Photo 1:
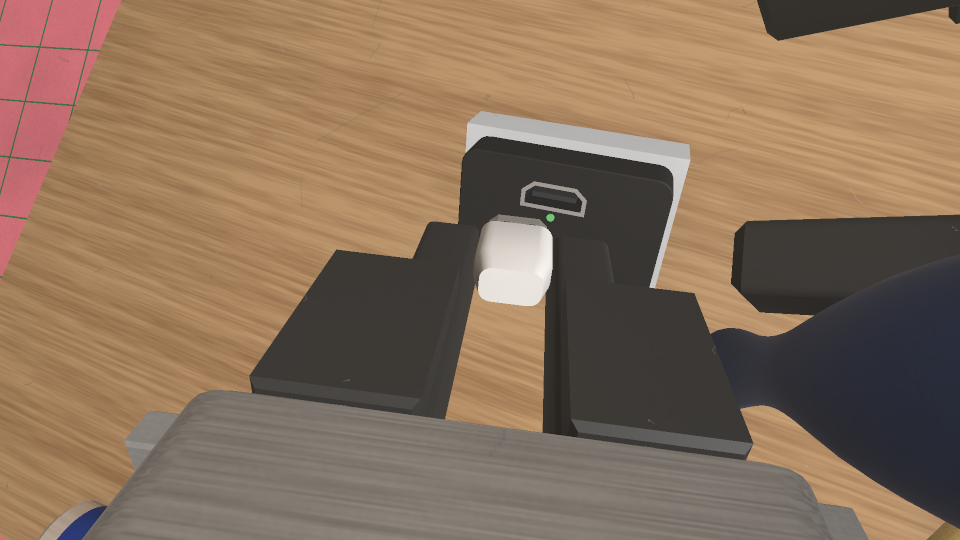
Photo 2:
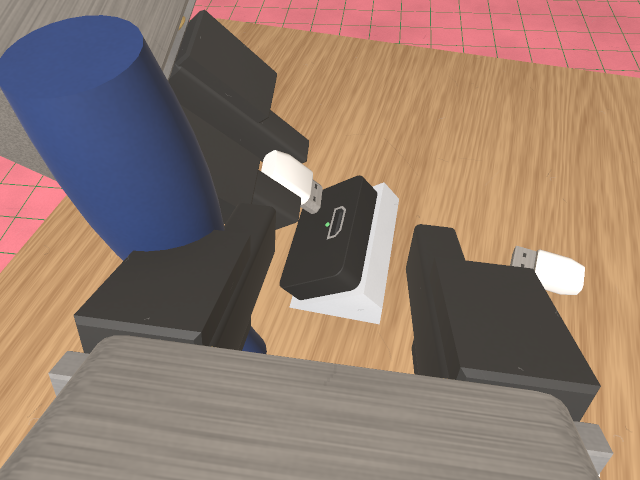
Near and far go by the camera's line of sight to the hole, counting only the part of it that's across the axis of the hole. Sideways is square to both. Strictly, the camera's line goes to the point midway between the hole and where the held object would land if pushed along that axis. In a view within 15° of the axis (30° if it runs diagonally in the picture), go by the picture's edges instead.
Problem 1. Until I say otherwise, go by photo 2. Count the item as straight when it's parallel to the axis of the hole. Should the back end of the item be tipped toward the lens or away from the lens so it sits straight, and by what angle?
Away from the lens, 7.6°

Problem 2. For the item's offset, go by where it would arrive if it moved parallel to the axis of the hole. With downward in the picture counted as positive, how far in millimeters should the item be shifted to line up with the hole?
+2 mm

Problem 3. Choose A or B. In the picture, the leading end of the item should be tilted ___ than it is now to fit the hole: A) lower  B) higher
A

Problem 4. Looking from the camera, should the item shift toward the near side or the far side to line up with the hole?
Near side

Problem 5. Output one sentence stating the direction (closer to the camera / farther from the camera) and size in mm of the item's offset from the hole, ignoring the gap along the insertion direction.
The item is 7 mm farther from the camera.

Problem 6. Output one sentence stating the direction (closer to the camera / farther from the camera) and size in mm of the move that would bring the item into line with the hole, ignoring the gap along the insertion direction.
Move it 7 mm closer to the camera.
